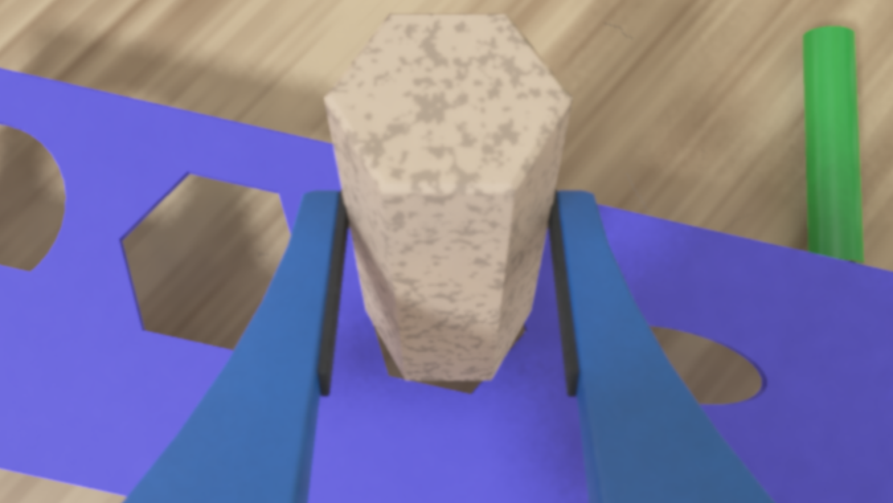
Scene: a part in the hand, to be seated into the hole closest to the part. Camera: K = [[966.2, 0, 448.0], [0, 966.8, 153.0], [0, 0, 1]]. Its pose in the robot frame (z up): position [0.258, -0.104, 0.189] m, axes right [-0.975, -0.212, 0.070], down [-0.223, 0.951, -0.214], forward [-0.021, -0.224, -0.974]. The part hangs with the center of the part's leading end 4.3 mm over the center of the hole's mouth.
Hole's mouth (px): (445,312)
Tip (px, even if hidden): (448,311)
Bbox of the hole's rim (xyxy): [366, 234, 524, 392]
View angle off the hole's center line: 4.9°
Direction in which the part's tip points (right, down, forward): [0.00, 0.51, 0.86]
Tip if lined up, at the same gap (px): (447,311)
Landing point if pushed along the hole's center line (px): (446,313)
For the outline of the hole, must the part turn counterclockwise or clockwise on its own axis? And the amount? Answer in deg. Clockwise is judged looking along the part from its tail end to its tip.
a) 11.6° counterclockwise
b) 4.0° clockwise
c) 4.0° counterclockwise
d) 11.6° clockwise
d
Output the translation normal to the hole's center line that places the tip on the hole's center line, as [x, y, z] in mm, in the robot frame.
[0.2, -0.1, 0.0]
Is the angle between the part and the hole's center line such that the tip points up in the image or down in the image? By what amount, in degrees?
18.4° down
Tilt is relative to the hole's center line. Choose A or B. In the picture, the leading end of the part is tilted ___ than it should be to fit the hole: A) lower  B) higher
A
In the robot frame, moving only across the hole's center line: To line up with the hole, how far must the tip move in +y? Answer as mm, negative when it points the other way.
-0.1
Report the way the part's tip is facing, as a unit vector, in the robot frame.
[-0.13, 0.29, -0.95]
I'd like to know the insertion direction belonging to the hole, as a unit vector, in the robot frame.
[0.00, 0.00, -1.00]
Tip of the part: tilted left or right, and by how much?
Right by 3.8°
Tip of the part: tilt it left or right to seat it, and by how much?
Left by 3.8°
